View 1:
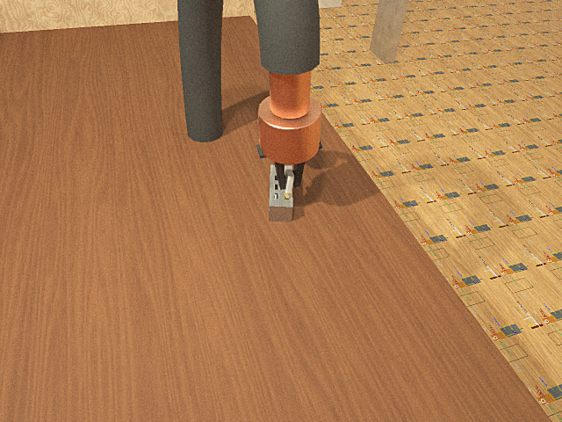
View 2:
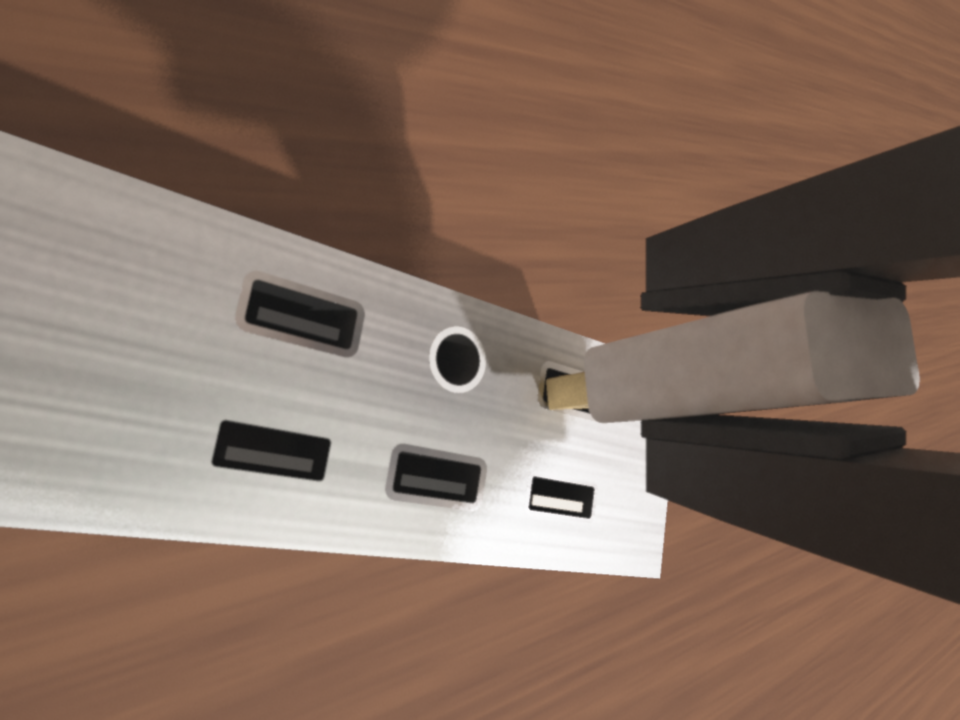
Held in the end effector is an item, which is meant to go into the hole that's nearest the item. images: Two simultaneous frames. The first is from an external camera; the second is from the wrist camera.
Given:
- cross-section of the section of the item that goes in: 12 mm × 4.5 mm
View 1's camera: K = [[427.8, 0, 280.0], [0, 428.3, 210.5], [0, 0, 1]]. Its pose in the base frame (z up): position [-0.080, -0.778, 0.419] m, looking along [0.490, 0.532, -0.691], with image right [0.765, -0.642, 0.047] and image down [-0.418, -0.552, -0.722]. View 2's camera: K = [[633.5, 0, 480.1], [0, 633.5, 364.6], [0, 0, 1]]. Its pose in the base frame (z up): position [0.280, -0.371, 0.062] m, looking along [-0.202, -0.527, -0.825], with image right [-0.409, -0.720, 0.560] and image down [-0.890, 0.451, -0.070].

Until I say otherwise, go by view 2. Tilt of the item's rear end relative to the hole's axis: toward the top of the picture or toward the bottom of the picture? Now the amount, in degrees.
4° up
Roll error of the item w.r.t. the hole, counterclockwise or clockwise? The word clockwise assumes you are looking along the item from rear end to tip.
Counterclockwise
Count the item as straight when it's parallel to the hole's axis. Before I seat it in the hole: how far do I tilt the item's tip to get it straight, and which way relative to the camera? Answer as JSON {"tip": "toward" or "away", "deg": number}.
{"tip": "toward", "deg": 4}
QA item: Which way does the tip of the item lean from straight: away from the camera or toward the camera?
The tip leans 4° away from the camera.
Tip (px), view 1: [286, 196]
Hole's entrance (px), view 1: [286, 196]
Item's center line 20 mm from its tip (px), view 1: [288, 185]
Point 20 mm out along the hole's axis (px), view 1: [287, 186]
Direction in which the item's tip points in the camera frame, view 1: [-0.10, 0.77, 0.63]
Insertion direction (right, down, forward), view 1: [-0.05, 0.72, 0.69]
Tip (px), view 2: [579, 393]
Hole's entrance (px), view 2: [576, 393]
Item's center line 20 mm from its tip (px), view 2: [682, 376]
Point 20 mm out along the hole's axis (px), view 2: [685, 387]
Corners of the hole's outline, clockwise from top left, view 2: [546, 366], [607, 385], [603, 417], [541, 401]
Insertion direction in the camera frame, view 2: [-0.56, 0.07, 0.83]
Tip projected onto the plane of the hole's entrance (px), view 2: [575, 393]
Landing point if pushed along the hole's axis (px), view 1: [286, 196]
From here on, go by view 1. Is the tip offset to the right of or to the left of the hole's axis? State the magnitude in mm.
0 mm
